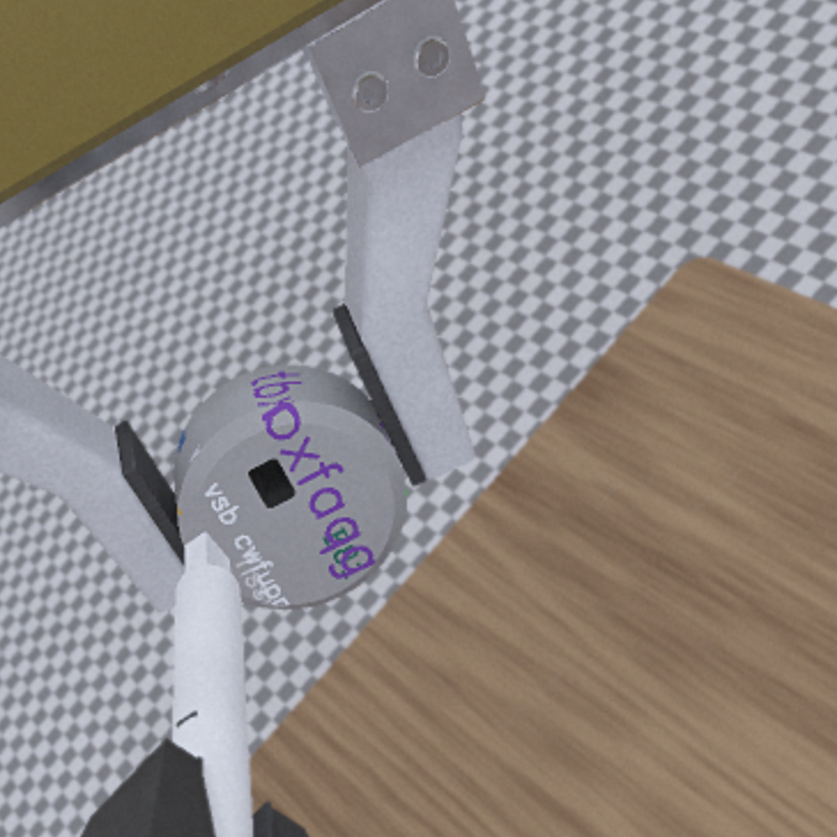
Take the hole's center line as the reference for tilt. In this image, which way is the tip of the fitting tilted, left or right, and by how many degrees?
Right, 2.9 degrees

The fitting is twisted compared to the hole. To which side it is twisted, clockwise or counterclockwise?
Counterclockwise

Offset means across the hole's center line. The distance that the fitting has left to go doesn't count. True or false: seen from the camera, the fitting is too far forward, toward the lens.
False

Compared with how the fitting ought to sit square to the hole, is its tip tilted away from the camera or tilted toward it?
Away from the camera

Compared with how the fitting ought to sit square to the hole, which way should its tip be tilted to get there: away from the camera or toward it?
Toward it

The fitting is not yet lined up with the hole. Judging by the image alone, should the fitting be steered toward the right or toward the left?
Toward the right

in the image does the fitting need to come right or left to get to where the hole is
right

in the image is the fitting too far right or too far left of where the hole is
too far left
